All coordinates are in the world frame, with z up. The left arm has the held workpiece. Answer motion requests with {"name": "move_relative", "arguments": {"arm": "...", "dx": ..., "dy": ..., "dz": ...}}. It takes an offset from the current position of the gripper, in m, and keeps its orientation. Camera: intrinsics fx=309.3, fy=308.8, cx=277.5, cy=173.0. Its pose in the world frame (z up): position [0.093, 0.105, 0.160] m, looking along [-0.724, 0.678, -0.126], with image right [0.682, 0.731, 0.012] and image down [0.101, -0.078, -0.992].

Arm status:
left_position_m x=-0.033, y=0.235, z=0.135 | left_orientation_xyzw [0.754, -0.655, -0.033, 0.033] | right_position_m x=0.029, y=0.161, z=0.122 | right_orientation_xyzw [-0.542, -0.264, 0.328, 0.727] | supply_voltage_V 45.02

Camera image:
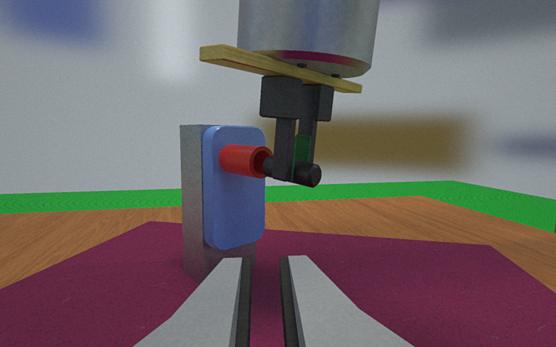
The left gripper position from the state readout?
x=-0.033, y=0.235, z=0.135

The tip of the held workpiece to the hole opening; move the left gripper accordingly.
{"name": "move_relative", "arguments": {"arm": "left", "dx": -0.003, "dy": -0.002, "dz": 0.002}}

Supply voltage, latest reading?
45.02 V
